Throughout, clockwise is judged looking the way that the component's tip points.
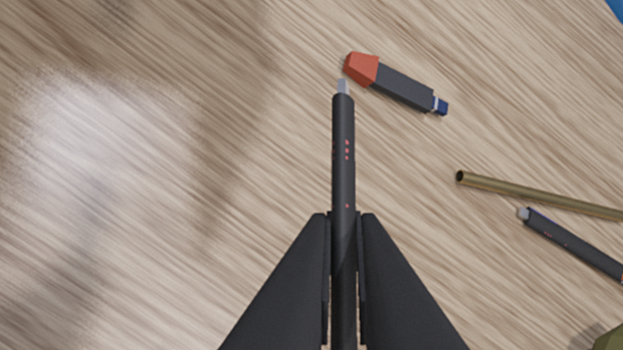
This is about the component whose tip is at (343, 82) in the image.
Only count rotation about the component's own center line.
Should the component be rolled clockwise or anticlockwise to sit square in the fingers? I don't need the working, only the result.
Clockwise
